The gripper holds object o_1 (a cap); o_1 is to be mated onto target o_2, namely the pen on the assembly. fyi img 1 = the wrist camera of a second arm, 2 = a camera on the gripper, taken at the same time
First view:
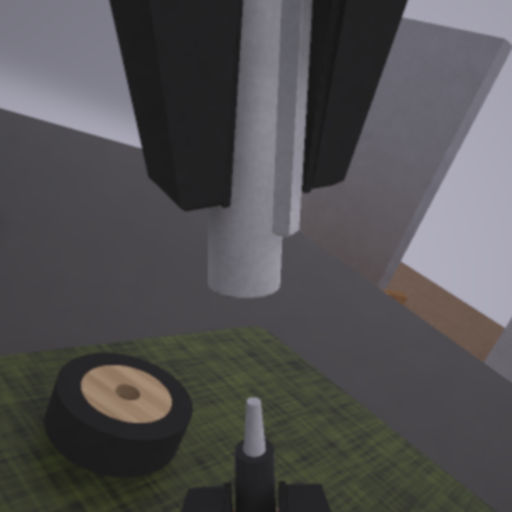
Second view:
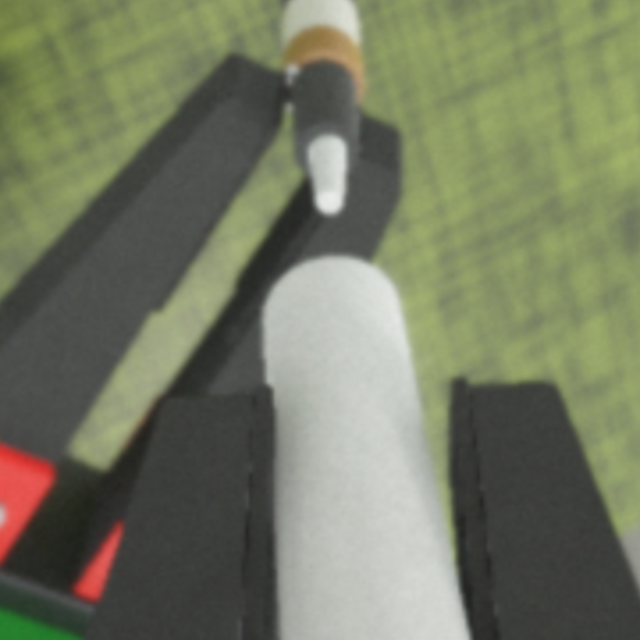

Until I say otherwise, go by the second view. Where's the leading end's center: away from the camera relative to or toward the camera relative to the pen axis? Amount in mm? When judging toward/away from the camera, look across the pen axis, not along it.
Toward, 1.4 mm

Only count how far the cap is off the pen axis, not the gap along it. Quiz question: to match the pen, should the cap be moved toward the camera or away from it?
Away from it

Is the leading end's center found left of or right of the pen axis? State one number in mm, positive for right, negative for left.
-0.4

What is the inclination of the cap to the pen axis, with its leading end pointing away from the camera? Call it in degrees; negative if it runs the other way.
0

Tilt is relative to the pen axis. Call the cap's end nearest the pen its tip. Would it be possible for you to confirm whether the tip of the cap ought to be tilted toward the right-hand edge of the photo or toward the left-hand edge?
It ought to be tilted toward the right-hand edge.

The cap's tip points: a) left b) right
a
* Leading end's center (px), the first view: [244, 285]
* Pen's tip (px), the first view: [253, 401]
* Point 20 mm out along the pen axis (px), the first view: [251, 280]
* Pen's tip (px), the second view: [329, 201]
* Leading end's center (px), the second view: [331, 313]
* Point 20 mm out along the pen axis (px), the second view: [337, 338]
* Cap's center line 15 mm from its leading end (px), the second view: [349, 449]
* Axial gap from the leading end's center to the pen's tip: 18.8 mm
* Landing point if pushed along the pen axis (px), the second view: [324, 187]
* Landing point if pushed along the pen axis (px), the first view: [246, 397]
